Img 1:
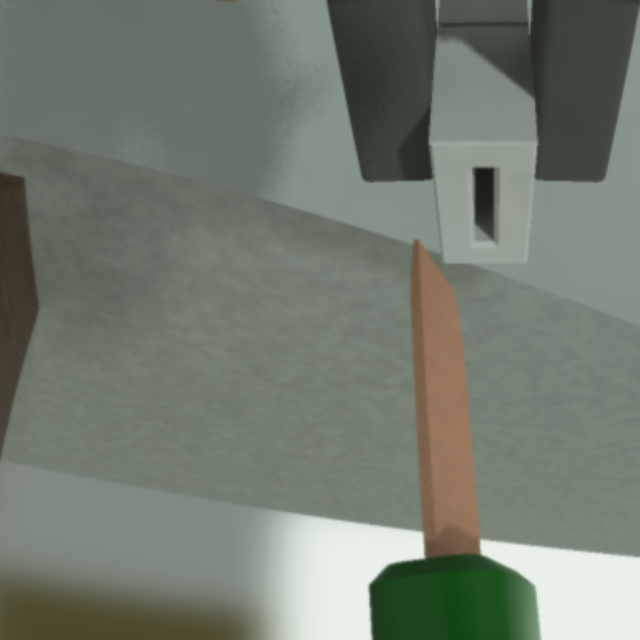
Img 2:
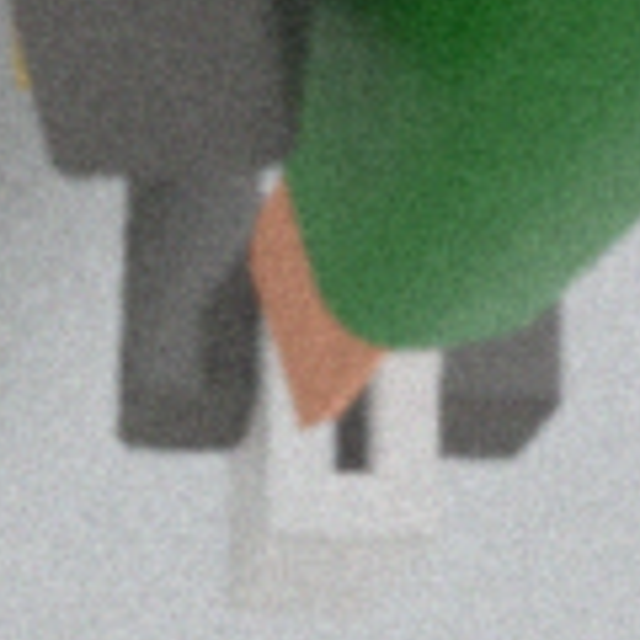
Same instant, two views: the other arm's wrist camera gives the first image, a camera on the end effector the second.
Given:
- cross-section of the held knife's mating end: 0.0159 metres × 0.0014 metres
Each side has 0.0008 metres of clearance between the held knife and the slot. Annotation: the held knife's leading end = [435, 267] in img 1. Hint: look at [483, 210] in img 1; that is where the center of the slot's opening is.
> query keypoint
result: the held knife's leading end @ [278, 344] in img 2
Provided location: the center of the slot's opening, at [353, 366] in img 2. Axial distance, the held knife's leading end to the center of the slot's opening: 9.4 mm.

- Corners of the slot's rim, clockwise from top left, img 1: [472, 171], [494, 170], [493, 245], [474, 245]
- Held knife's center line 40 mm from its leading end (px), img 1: [456, 561]
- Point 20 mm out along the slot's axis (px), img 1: [484, 333]
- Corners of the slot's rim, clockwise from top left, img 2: [337, 261], [373, 262], [370, 473], [333, 472]
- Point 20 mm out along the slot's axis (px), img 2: [385, 303]
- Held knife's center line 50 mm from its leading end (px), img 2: [437, 105]
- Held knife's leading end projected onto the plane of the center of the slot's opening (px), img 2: [268, 371]
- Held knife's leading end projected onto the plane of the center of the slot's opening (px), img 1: [437, 214]

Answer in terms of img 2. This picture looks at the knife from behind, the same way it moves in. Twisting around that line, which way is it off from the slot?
Counterclockwise.

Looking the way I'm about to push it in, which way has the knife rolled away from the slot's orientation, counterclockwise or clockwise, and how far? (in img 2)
Counterclockwise, 17°.

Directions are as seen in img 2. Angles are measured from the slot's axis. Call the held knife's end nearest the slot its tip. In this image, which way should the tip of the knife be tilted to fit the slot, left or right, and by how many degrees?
Right, 5 degrees

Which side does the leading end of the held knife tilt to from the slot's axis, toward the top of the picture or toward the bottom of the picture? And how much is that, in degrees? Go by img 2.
Down, 2 deg

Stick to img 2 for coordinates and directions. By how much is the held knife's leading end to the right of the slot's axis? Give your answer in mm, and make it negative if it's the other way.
-6.7

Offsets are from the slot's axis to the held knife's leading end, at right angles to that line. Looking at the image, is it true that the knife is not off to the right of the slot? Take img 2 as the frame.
Yes

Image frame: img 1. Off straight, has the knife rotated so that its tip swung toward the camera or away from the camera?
Away from the camera
